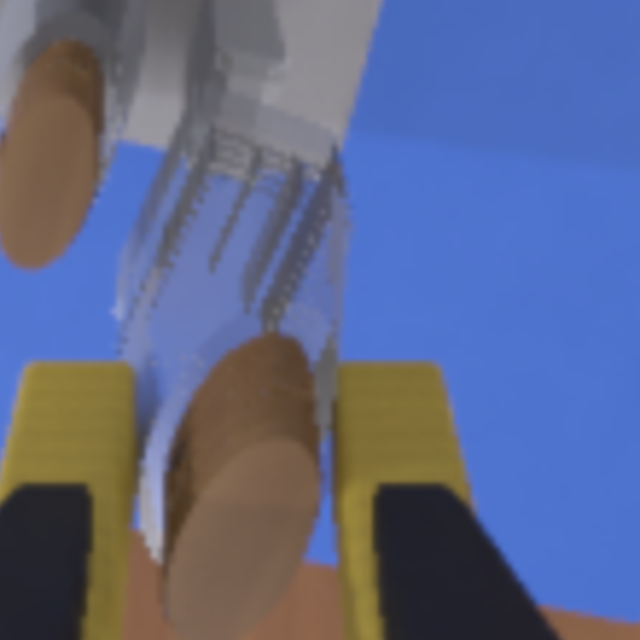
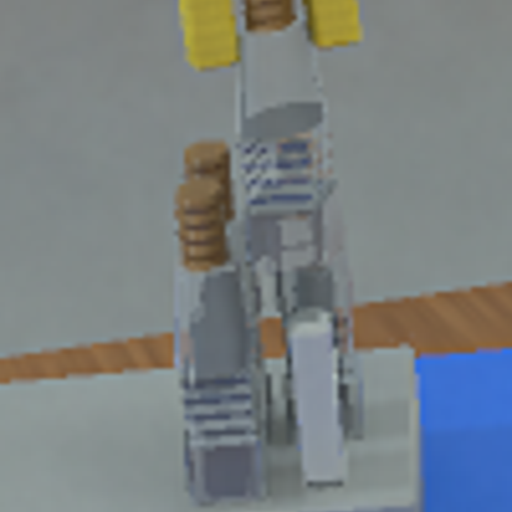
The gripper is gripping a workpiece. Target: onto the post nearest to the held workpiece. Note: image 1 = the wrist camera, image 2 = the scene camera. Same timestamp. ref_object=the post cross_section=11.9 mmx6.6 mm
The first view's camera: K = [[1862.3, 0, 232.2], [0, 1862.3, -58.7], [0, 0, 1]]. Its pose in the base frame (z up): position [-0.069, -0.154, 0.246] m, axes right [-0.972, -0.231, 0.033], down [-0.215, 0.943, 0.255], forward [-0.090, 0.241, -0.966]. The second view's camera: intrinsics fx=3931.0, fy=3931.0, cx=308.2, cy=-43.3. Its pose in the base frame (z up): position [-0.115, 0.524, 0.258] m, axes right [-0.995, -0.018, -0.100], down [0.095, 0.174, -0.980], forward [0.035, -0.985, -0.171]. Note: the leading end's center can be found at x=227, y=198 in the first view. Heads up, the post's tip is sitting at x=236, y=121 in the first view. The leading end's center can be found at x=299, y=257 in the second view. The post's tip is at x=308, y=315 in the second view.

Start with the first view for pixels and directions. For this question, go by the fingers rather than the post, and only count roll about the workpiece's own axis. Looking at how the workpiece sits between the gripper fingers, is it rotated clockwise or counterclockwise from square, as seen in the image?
Clockwise
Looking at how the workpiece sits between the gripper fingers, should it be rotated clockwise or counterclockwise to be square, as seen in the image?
Counterclockwise
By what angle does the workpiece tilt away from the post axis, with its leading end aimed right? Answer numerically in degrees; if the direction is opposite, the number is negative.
+1
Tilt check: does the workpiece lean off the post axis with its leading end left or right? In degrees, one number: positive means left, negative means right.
-1
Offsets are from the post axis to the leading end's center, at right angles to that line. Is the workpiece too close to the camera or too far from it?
Too far
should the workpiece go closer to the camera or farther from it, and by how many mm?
closer to the camera, 3 mm
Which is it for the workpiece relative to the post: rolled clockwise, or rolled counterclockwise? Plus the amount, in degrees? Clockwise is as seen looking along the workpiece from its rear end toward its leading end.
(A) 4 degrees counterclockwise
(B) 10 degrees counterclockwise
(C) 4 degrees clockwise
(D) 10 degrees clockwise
D
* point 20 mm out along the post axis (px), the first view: x=245, y=210
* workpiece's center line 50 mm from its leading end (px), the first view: x=241, y=537
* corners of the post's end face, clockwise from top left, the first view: x=218, y=56, x=284, y=70, x=254, y=186, x=189, y=172
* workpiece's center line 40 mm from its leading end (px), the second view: x=271, y=17
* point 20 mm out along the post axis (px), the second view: x=296, y=196
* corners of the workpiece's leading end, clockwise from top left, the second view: x=271, y=245, x=347, y=240, x=327, y=270, x=250, y=275
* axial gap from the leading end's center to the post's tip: 11 mm
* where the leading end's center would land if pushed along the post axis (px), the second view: x=305, y=320
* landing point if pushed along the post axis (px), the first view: x=223, y=151
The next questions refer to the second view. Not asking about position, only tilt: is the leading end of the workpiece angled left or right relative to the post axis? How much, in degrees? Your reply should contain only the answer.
right, 1 degree
